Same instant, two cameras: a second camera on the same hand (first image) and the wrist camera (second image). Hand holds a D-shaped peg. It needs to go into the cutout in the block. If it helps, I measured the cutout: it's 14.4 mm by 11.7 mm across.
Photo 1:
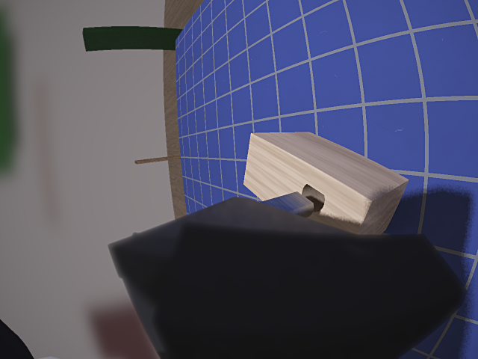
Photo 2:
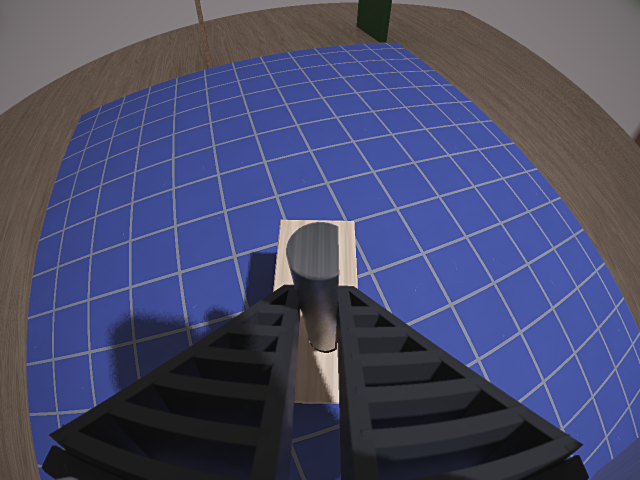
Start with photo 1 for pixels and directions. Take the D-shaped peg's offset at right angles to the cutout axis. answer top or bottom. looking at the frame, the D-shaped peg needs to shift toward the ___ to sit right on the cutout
top
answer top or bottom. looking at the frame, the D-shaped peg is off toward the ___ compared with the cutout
bottom
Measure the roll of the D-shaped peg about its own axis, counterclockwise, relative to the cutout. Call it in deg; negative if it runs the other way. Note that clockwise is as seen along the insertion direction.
0
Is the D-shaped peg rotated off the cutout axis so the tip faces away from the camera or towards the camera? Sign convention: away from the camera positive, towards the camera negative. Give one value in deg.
-2
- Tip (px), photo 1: [303, 203]
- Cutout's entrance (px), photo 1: [312, 197]
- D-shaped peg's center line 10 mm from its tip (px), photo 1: [287, 209]
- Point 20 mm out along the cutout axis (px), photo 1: [281, 206]
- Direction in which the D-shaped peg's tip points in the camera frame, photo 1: [0.86, -0.17, 0.48]
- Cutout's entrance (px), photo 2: [325, 335]
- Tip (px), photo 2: [325, 334]
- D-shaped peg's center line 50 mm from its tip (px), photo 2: [321, 279]
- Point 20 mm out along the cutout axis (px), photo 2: [327, 322]
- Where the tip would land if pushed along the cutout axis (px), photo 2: [324, 339]
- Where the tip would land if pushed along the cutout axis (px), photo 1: [314, 199]
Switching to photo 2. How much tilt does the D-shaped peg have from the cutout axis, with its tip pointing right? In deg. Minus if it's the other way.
2
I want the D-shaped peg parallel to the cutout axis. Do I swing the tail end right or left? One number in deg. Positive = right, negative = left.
2
